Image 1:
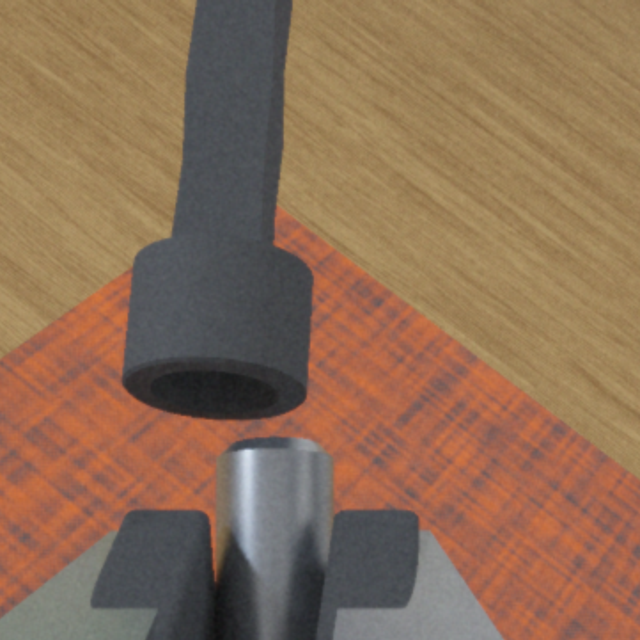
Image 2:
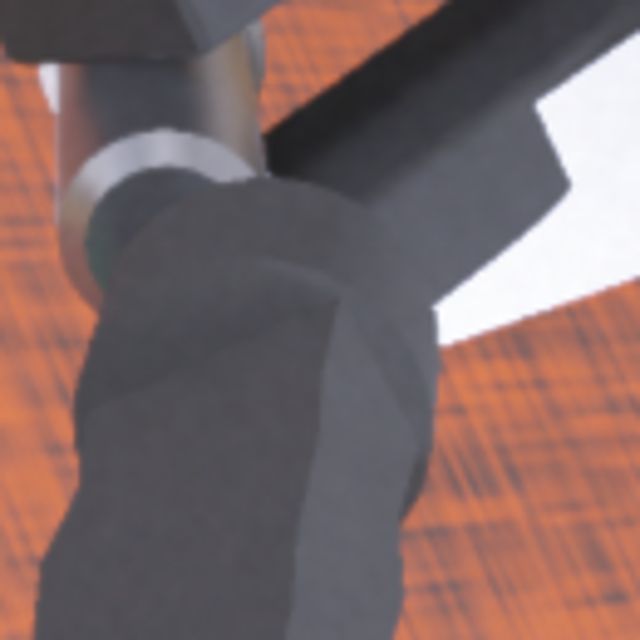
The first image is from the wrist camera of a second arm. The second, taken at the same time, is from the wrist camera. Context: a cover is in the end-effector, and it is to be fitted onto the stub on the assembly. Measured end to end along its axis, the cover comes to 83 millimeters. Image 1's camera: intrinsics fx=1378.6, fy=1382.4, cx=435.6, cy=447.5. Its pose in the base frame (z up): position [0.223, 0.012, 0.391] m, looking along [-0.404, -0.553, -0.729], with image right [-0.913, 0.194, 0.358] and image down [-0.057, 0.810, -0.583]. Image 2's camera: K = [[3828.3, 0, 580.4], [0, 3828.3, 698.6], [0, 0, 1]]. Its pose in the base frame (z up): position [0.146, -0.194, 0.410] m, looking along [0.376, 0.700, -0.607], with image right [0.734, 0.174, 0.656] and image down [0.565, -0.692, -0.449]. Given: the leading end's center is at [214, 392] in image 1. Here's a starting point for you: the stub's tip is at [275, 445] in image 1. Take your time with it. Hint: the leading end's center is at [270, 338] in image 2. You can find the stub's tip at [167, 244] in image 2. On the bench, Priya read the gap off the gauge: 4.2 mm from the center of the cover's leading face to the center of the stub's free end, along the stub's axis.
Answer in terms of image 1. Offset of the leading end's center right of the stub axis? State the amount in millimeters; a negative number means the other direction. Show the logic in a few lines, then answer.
Leading end at [214, 392], stub at [275, 445]
Gap along the axis ≈ 4.2 mm
Pushed straight on, it lands at [214, 440]
Its miss has a component of 60.7 px left
Scale that way ≈ 11.7 px/mm
Offset = 60.7 / 11.7 = 5.2 mm
Answer: -5.2
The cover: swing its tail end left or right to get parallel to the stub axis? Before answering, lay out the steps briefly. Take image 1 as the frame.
Leading end at [214, 392]
30 mm back along its center line: [238, 85]
If it were straight, that would be at [217, 67]
The difference has a component of 21.1 px right
At about 11.1 px/mm, that's 21.1 / 11.1 = 1.9 mm
Its tail end leans asin(1.9 / 30) = 4° that way, so its leading end points left
Answer: Left
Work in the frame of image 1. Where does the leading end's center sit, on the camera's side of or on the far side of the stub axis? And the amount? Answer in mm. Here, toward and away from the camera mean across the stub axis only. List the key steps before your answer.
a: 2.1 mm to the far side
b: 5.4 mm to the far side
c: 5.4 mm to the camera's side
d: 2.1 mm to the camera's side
Image 1: leading end at [214, 392], stub at [275, 445]
Image 2: leading end at [270, 338], stub at [167, 244]
Let g be the gap along the axis, d the offset away from image 1's camera, and s the offset to the right in image 1
s ≈ -5.2 mm
In image 1 it looks 4.5 mm out along the axis: 0.98 g - 0.19 d = 4.5
In image 2 it looks 4.4 mm across the axis (right is positive): -0.87 d - 0.5 s = 4.4
Solving: g = 4.2 mm, d = -2.1 mm
Answer: d
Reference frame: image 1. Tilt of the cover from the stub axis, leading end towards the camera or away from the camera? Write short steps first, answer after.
Leading end at [214, 392]
30 mm back along its center line: [238, 85]
If it were straight, that would be at [217, 67]
The difference has a component of 15.0 px away from the camera
At about 4.98 px/mm, that's 15.0 / 4.98 = 3.0 mm
Its tail end leans asin(3.0 / 30) = 6° that way, so its leading end points towards the camera
Answer: Towards
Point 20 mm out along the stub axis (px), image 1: [275, 227]
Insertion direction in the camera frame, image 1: [0.02, 0.98, -0.19]
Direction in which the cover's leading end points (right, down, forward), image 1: [-0.03, 0.96, -0.30]
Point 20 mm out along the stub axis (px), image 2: [179, 401]
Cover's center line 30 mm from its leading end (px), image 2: [217, 608]
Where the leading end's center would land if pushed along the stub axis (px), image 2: [266, 307]
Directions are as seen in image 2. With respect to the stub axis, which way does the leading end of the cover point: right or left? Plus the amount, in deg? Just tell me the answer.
Right, 7 degrees
